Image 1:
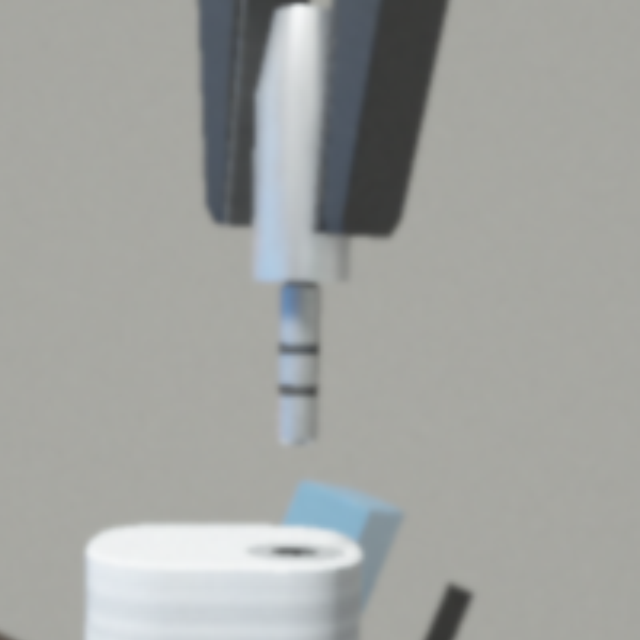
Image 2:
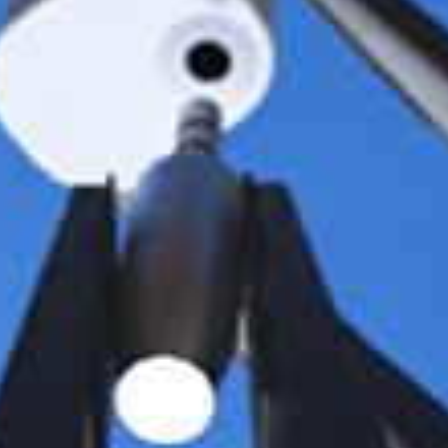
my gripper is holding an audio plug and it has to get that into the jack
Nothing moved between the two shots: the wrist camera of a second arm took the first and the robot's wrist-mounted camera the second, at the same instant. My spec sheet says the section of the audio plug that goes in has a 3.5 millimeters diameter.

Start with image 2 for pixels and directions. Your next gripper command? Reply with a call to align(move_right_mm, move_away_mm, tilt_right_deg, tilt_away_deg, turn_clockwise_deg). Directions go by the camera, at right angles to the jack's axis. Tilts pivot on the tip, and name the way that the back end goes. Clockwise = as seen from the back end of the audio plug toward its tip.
align(0.0, 0.1, 0, 0, 0)
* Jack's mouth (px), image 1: (294, 552)
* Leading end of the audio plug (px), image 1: (297, 443)
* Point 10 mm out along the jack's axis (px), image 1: (296, 436)
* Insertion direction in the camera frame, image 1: [-0.02, 1.00, 0.06]
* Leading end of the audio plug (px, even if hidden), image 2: (201, 113)
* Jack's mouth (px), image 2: (208, 61)
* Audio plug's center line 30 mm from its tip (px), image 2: (173, 335)
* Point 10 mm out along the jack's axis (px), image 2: (201, 118)
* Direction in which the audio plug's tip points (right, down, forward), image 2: [0.07, -0.28, 0.96]
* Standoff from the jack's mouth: 9.4 mm
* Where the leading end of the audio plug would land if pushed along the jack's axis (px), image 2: (208, 60)
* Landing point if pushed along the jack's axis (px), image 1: (295, 551)

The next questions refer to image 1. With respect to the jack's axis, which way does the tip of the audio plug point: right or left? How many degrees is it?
0°
